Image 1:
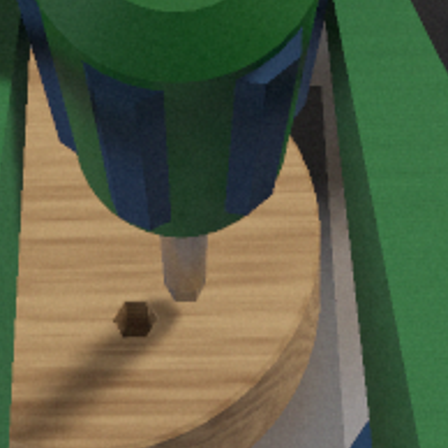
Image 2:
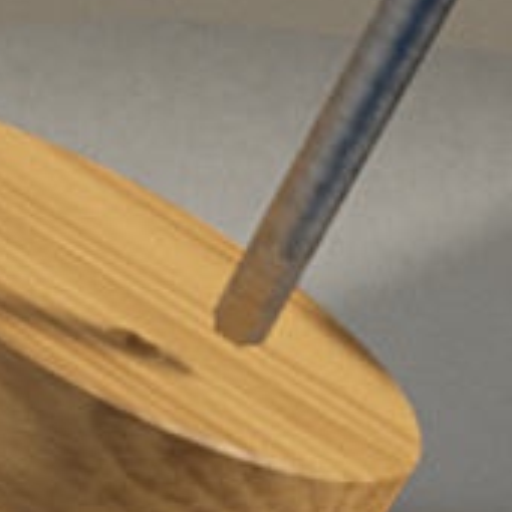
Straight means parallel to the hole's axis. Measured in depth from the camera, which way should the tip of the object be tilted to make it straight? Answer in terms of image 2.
Toward the camera
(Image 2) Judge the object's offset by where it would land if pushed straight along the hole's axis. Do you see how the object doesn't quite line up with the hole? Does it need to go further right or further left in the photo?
It needs to go further left.
